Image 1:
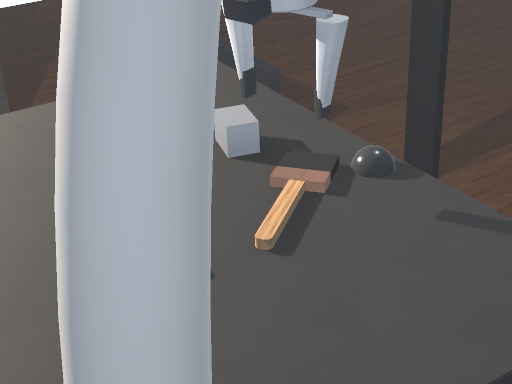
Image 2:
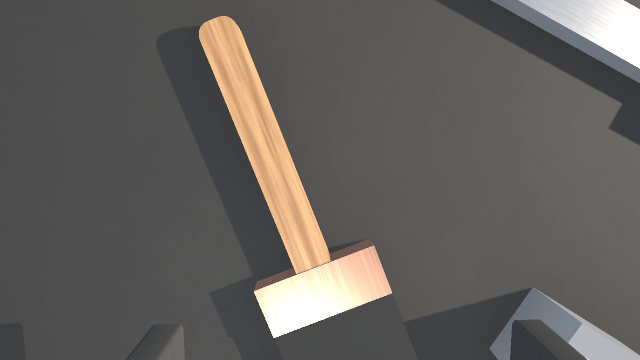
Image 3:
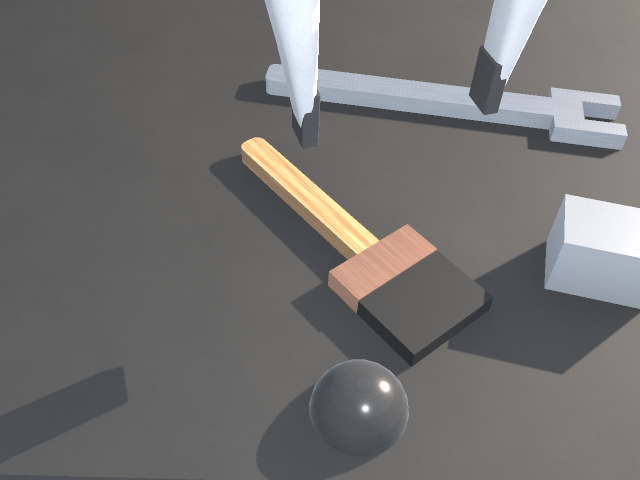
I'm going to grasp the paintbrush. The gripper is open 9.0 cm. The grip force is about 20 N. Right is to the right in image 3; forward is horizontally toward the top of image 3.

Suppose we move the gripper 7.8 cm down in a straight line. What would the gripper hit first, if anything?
Nothing
